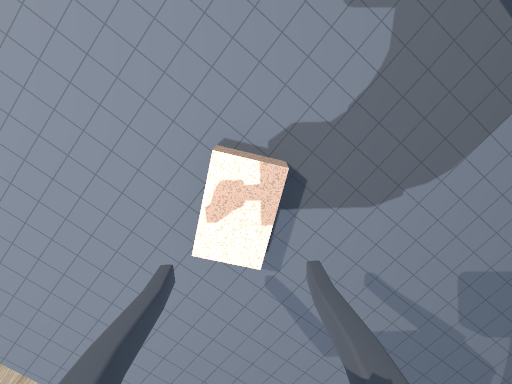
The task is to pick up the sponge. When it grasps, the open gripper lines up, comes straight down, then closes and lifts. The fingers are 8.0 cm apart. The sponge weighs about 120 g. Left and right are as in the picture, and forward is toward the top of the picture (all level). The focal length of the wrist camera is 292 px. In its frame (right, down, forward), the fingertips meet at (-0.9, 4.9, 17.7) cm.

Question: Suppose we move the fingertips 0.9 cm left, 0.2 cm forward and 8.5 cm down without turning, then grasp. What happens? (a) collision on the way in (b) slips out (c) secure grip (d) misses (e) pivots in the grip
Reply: c

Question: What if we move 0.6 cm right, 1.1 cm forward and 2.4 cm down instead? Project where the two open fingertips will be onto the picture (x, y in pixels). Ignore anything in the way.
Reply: (190, 239) and (309, 236)

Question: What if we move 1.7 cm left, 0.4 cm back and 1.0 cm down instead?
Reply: (153, 271) and (277, 267)

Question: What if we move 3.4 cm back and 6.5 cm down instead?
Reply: (197, 265) and (290, 262)

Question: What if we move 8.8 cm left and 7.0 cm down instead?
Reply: (90, 226) and (186, 224)
